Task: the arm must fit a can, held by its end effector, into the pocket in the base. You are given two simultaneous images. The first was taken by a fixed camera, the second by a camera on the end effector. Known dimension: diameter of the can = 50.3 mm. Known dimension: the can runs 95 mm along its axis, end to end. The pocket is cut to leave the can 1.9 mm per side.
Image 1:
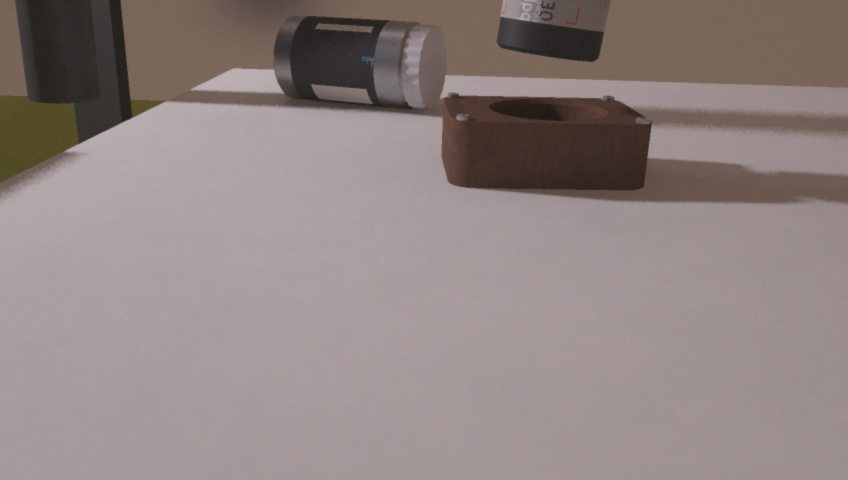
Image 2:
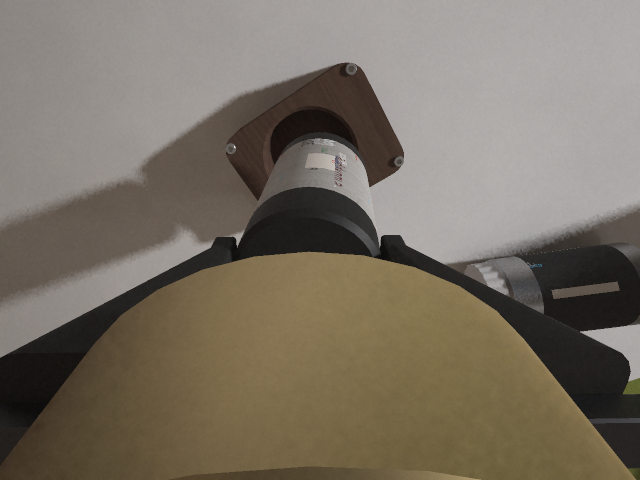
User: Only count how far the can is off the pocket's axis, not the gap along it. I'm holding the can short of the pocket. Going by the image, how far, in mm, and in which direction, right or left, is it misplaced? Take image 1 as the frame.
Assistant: 2.7 mm, left
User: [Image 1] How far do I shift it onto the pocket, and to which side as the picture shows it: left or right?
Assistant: 2.7 mm to the right
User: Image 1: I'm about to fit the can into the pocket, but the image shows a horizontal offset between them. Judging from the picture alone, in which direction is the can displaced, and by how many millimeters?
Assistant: Left, 2.7 mm.
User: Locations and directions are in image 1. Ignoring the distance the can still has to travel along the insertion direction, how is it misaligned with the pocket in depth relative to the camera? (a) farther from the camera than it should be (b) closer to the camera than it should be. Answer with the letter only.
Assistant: a
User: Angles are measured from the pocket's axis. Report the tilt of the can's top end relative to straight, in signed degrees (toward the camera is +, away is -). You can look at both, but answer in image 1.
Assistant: -3°
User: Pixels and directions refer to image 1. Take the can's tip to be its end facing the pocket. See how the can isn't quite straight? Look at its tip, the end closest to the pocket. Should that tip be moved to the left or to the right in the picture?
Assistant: Right
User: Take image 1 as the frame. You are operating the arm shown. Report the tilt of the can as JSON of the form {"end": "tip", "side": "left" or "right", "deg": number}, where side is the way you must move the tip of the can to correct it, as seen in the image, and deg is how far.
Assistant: {"end": "tip", "side": "right", "deg": 6}
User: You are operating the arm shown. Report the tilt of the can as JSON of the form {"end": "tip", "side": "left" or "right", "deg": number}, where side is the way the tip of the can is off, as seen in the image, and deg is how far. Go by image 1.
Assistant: {"end": "tip", "side": "left", "deg": 6}
